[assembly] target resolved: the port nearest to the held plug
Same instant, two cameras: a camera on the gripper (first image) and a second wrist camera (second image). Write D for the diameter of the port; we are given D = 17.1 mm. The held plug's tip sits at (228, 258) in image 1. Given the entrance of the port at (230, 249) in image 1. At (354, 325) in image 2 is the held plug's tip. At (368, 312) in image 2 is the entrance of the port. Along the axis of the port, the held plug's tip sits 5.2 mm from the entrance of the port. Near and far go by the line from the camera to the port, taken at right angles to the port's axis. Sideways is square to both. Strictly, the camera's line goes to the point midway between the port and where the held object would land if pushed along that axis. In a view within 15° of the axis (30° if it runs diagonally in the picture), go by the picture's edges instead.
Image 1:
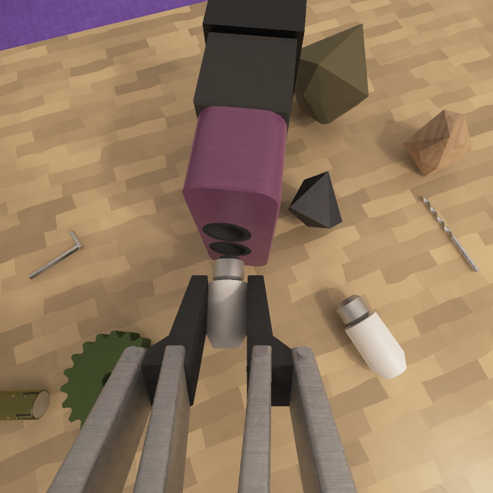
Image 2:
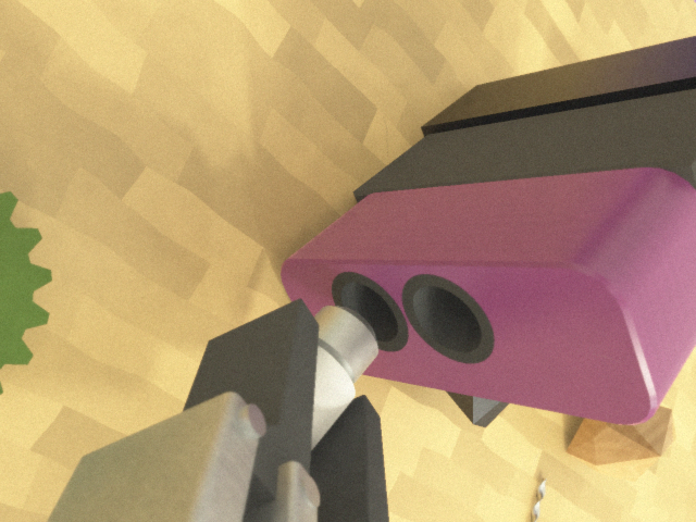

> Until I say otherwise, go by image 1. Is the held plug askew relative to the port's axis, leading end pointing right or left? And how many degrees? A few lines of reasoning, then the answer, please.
Leading end at (228, 258)
30 mm back along its center line: (227, 315)
If it were straight, that would be at (220, 314)
The difference has a component of 6.6 px right
At about 1.99 px/mm, that's 6.6 / 1.99 = 3.3 mm
Its rear end leans asin(3.3 / 30) = 6° that way, so its leading end points left
Answer: 6° left
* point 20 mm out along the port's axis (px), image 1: (225, 285)
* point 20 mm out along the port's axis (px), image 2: (312, 365)
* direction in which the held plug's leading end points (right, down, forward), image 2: [0.59, -0.63, 0.50]
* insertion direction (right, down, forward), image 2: [0.64, -0.54, 0.55]
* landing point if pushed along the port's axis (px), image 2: (368, 312)
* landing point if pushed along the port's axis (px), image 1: (230, 249)
